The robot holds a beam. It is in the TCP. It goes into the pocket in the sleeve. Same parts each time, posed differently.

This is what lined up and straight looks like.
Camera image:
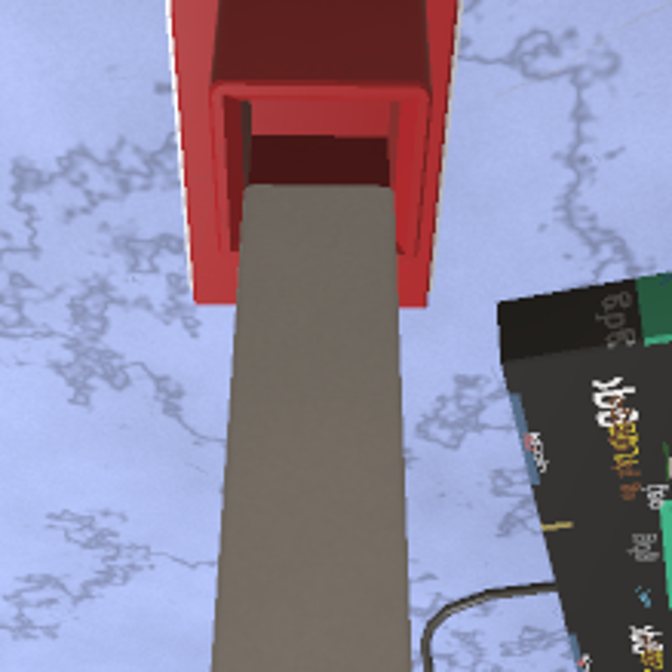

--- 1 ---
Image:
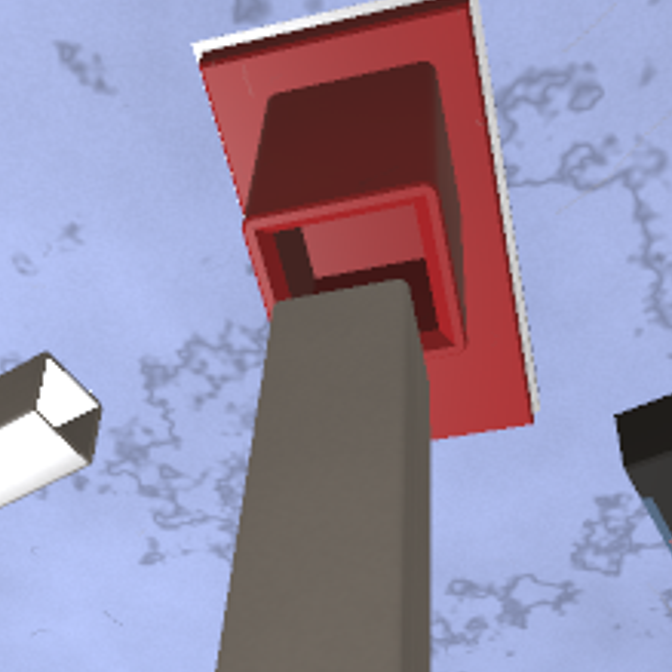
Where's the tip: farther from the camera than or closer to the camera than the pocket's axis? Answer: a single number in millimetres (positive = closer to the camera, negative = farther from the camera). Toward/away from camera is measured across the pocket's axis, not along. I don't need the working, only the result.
0.2
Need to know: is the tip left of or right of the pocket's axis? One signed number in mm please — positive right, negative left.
-0.1
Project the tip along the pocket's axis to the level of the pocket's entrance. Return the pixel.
(356, 287)
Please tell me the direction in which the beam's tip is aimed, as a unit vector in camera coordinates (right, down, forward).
[0.07, -0.69, 0.72]

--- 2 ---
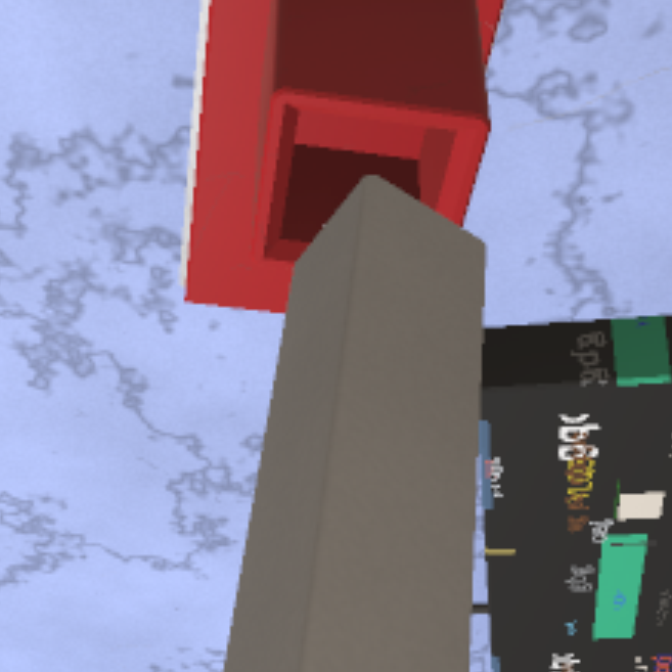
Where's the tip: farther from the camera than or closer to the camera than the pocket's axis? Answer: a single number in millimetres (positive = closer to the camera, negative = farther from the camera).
0.1
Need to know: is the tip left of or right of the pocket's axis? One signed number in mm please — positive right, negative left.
2.3
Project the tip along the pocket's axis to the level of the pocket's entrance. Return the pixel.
(386, 195)
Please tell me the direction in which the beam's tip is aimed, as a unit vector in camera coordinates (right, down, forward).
[0.11, -0.80, 0.60]

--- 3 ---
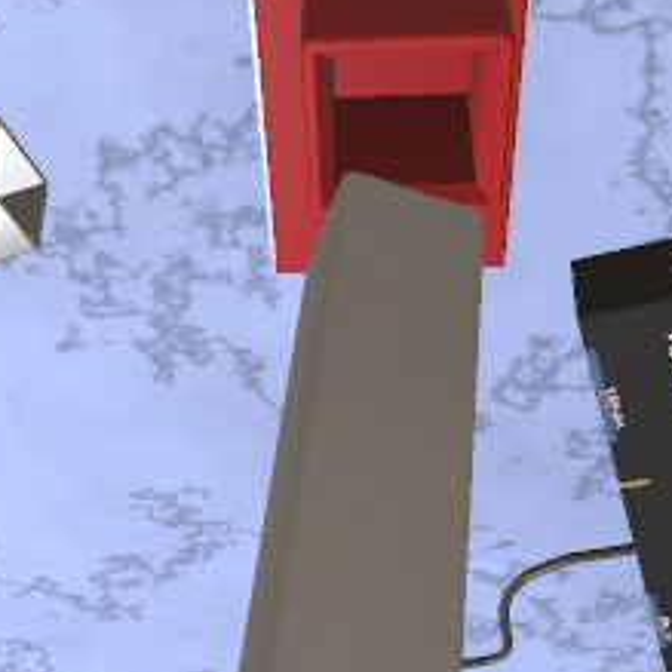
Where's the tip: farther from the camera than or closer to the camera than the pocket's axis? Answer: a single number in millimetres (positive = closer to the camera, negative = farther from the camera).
0.5
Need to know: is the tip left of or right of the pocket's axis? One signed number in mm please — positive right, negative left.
-2.0
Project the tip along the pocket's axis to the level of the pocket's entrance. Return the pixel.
(388, 129)
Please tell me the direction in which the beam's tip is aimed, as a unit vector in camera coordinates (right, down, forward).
[0.11, -0.81, 0.58]

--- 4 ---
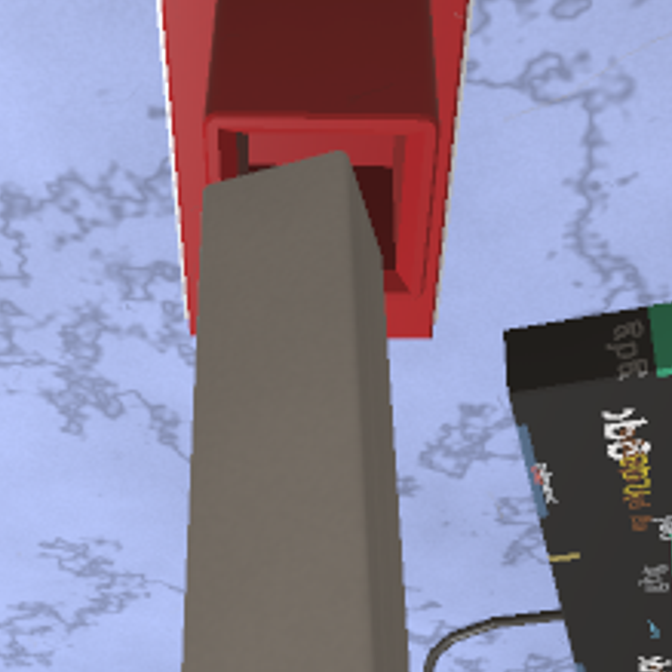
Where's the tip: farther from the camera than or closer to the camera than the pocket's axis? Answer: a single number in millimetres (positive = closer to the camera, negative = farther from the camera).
-0.1
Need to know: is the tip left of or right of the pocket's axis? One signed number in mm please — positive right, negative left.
-2.6
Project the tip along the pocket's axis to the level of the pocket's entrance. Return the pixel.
(295, 215)
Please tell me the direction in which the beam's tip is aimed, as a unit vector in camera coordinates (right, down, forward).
[-0.01, -0.83, 0.56]

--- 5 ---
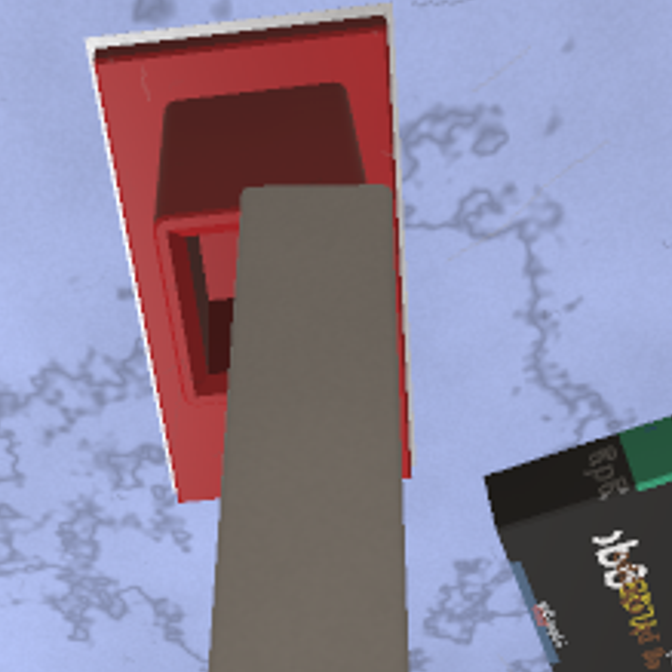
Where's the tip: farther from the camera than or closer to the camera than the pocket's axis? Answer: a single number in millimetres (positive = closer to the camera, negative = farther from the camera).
7.5
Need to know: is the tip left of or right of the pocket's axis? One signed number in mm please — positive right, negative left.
5.4
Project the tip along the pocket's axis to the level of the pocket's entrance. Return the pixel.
(316, 236)
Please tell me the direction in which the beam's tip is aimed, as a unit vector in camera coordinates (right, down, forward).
[0.02, -0.81, 0.59]

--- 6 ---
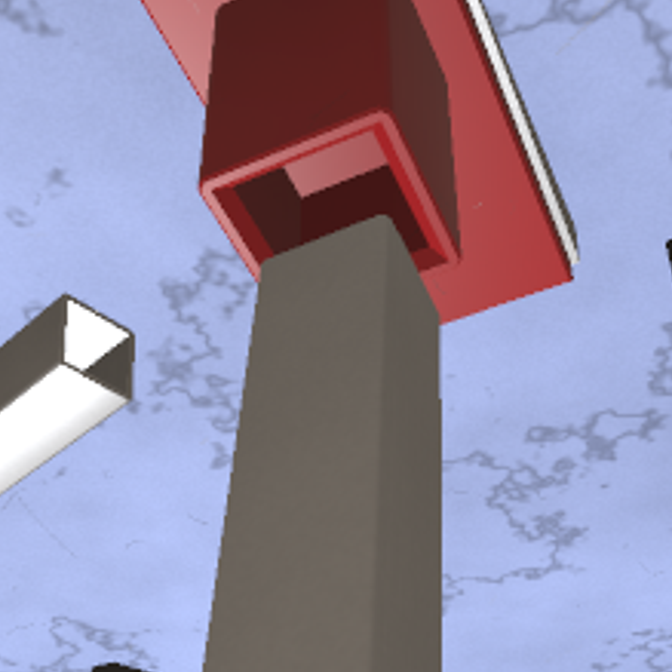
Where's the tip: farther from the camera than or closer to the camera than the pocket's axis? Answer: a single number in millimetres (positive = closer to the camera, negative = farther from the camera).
-0.5
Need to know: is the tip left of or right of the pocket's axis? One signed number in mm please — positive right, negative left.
2.0
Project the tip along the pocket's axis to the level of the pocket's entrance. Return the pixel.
(351, 230)
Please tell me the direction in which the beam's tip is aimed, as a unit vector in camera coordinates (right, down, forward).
[0.06, -0.76, 0.65]

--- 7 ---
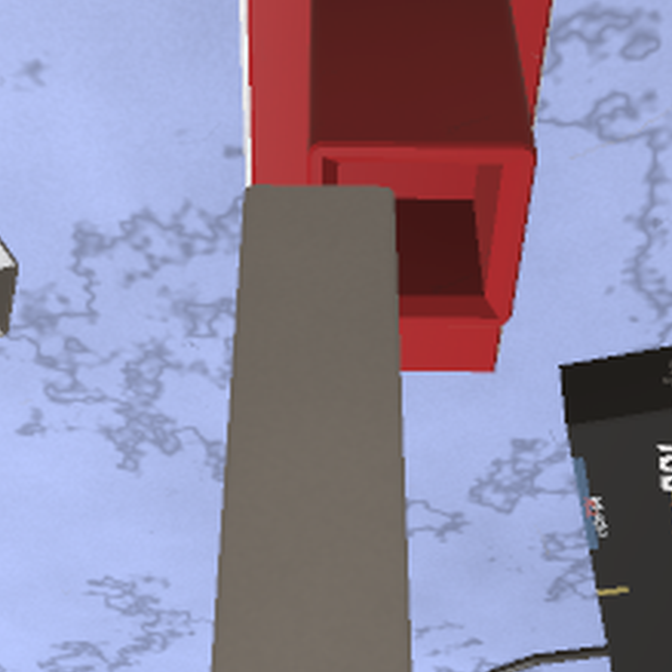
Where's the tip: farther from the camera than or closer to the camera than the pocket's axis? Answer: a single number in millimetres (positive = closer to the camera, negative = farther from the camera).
2.1
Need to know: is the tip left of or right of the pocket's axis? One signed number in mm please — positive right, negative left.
-10.2
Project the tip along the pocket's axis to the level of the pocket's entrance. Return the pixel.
(318, 230)
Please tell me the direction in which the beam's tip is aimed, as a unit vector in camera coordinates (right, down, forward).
[0.02, -0.81, 0.59]
